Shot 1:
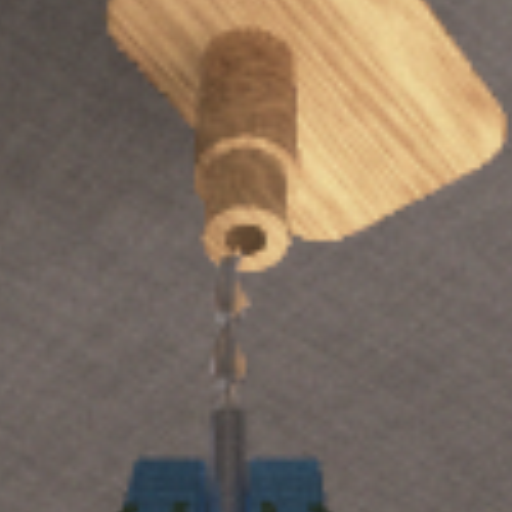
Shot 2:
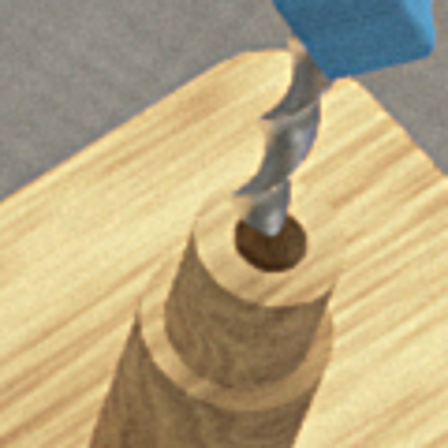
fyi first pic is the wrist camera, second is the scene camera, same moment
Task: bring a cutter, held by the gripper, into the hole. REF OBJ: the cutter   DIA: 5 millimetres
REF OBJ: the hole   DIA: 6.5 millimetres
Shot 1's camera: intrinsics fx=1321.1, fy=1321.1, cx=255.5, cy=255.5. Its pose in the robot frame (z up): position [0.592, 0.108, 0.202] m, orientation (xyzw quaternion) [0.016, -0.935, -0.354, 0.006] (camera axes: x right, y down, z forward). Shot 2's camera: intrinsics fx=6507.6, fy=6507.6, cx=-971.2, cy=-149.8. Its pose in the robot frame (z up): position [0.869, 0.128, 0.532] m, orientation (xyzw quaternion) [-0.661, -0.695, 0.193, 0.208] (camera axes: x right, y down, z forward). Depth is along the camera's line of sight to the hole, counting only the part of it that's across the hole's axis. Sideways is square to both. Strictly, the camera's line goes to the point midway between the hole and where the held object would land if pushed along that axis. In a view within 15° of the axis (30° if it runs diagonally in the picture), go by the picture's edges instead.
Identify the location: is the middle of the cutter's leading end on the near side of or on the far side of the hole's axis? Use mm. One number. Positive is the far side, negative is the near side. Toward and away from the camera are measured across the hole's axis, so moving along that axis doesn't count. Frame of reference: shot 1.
-3.0

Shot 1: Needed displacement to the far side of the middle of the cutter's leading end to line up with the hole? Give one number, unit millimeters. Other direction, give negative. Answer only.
3.0

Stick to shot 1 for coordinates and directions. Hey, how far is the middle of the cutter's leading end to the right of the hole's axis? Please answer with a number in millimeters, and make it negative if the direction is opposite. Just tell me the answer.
-2.2

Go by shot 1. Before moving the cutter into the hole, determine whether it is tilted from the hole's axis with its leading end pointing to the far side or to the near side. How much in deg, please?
0.2 degrees to the far side
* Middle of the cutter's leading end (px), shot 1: (231, 259)
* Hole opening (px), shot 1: (245, 240)
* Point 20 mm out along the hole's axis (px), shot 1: (245, 332)
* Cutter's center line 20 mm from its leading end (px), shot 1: (229, 357)
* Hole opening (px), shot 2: (270, 239)
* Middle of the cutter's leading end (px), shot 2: (254, 214)
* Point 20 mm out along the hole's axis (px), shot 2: (317, 121)
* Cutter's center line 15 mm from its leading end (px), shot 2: (289, 123)
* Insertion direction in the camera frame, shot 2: [-0.03, 0.54, 0.84]
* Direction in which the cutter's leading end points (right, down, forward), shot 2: [-0.03, 0.55, 0.84]
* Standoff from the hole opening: 7.9 mm
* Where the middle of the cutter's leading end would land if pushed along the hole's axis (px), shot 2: (237, 260)
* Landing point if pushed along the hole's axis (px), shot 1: (231, 224)
